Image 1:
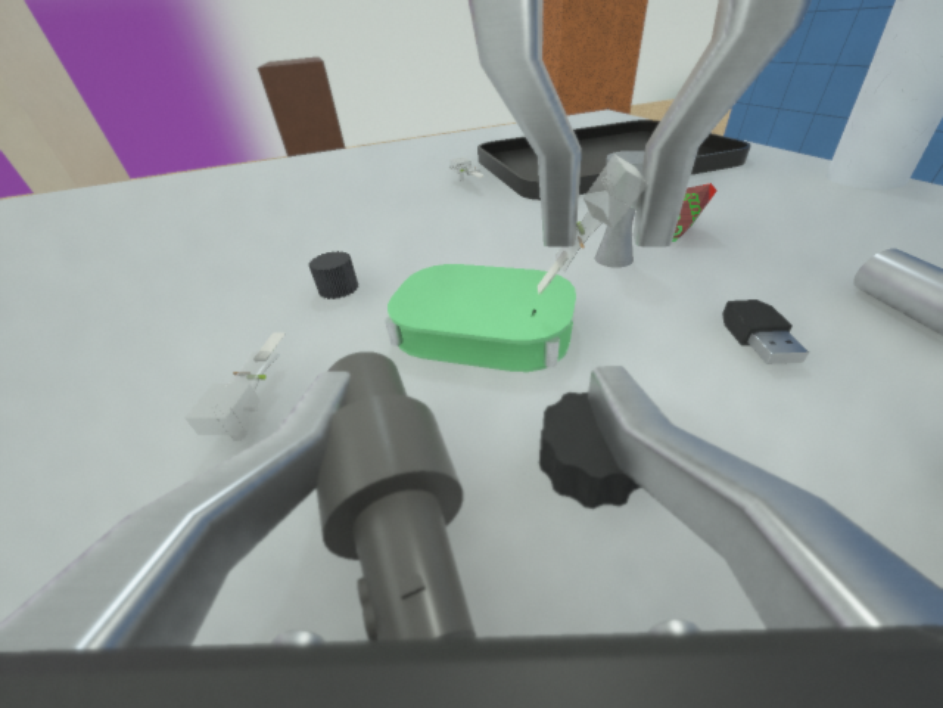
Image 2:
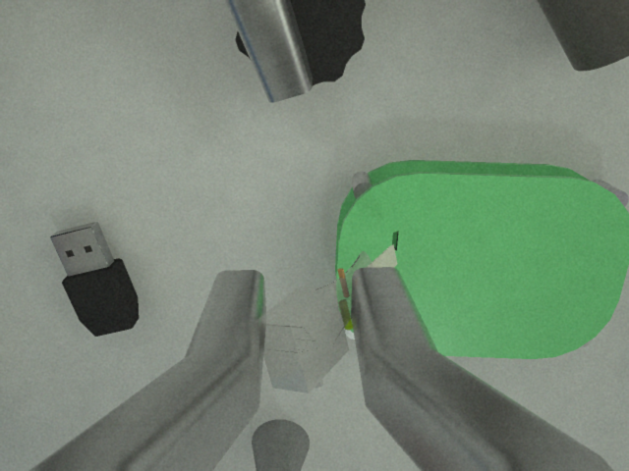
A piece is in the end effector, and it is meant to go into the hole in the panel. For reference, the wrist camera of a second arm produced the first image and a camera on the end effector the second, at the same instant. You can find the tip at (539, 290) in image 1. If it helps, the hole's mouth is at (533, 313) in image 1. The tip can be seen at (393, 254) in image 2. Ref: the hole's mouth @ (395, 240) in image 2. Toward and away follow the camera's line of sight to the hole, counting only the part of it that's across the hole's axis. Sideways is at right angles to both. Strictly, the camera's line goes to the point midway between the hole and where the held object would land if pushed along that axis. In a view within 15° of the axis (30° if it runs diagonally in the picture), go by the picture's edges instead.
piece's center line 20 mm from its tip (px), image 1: (574, 243)
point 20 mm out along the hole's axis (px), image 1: (535, 262)
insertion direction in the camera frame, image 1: [0.07, 0.77, 0.64]
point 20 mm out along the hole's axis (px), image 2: (407, 275)
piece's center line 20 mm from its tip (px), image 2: (352, 292)
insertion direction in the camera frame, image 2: [0.02, -0.37, 0.93]
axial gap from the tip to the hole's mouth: 9.6 mm
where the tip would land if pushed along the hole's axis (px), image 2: (388, 239)
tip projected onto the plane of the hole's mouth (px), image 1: (538, 314)
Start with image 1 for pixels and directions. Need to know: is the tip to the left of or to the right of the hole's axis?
right
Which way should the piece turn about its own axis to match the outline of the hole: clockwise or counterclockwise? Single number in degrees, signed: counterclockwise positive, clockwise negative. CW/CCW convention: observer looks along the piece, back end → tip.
-16
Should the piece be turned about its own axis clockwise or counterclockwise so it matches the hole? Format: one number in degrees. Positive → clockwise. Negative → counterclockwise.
16
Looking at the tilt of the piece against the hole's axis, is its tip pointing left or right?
left
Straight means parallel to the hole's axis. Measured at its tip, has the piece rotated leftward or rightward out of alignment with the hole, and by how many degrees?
Leftward, 31°
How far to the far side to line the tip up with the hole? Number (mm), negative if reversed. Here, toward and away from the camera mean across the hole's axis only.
0.6
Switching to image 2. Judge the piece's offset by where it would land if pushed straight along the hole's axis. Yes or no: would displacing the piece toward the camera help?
No
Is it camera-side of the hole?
Yes.
